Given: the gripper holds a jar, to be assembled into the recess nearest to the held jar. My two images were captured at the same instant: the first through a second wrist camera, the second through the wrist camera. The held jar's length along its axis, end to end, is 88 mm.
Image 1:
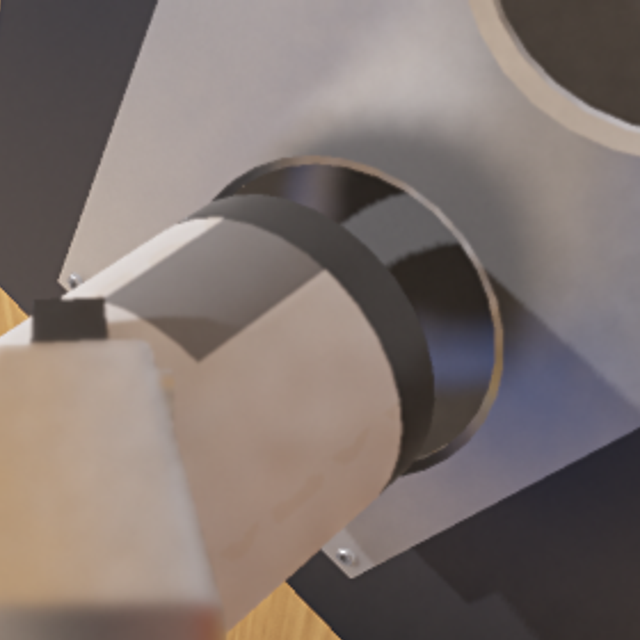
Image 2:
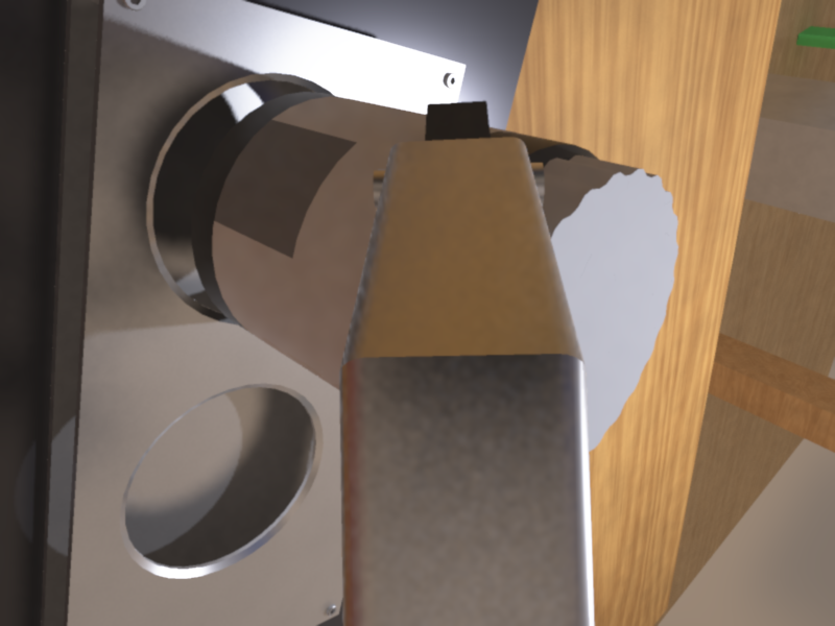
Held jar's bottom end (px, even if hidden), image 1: [282, 355]
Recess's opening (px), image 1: [320, 335]
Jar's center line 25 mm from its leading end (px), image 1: [196, 421]
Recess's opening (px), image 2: [273, 207]
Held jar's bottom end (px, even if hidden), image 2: [301, 218]
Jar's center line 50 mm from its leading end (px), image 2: [438, 275]
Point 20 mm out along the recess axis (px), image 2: [315, 229]
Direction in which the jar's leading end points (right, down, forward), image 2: [-0.70, -0.34, 0.62]
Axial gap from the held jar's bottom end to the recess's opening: 10.6 mm
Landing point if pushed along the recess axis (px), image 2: [279, 208]
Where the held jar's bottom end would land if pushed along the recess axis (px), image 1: [314, 328]
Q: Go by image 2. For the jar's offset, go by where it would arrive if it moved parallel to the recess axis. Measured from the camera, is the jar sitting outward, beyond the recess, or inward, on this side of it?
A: Outward
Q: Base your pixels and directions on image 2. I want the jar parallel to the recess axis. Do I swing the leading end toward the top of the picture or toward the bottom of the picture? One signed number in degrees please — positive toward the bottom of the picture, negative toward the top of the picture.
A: -3
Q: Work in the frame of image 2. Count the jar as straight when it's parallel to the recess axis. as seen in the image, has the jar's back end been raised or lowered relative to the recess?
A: it's been raised.
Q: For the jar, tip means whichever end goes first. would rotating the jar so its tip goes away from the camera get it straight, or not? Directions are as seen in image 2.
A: yes
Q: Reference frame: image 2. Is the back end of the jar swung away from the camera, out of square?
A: Yes
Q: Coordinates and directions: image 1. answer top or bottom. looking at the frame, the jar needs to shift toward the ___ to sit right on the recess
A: bottom
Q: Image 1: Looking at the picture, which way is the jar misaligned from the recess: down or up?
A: Up
